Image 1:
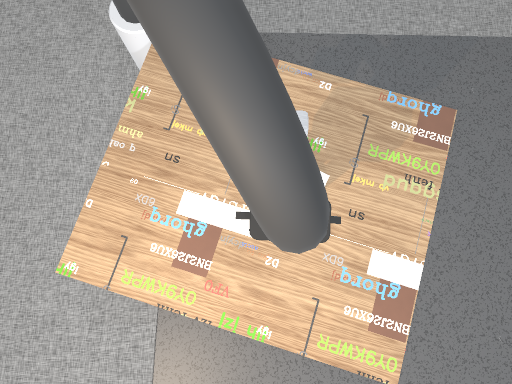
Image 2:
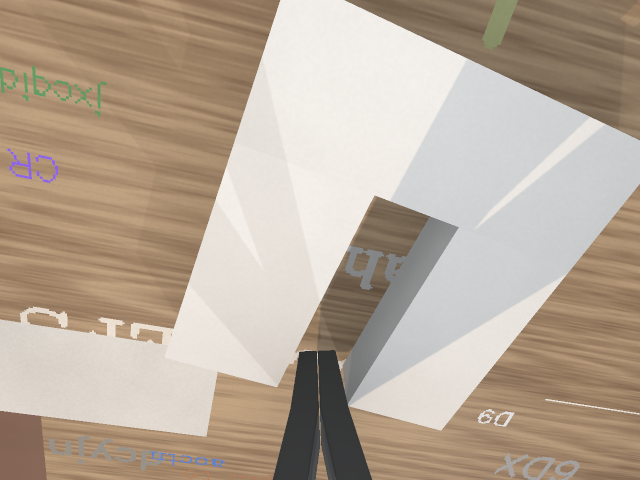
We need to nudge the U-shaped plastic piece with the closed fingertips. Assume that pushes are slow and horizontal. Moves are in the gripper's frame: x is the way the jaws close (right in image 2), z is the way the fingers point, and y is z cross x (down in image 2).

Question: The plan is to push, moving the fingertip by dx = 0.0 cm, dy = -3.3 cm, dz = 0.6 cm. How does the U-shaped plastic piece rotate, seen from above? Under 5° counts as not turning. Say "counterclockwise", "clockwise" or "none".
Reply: clockwise

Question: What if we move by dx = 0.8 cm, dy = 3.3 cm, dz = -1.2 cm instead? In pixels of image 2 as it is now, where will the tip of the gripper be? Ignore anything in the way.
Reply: (349, 471)

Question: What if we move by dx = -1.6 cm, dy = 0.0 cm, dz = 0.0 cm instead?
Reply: (257, 374)

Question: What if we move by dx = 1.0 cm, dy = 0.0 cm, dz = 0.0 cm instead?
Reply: (355, 370)

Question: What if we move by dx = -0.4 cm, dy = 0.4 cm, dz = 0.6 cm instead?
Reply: (301, 363)
